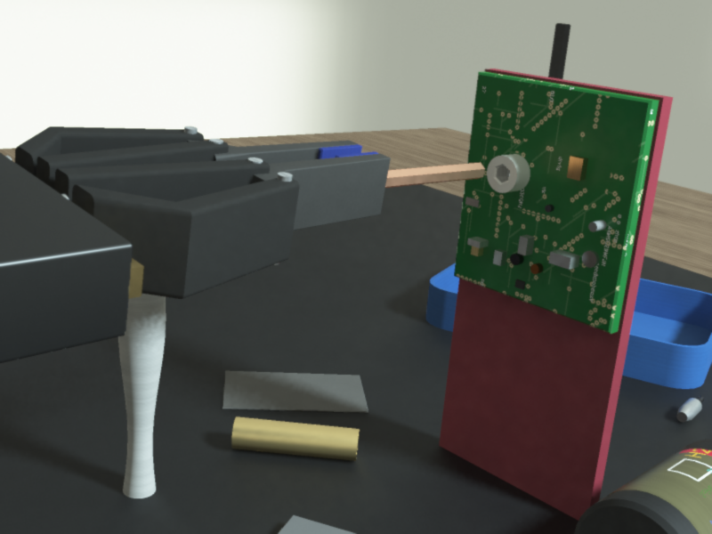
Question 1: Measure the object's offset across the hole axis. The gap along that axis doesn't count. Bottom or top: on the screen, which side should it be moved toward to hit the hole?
bottom
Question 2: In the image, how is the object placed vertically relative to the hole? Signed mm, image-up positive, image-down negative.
+2.8 mm
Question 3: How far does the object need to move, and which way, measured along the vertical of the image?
2.8 mm toward the bottom
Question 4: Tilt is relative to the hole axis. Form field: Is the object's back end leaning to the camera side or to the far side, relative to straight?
The back end leans 4° to the far side.
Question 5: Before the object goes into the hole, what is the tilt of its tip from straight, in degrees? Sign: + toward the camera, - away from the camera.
+4°
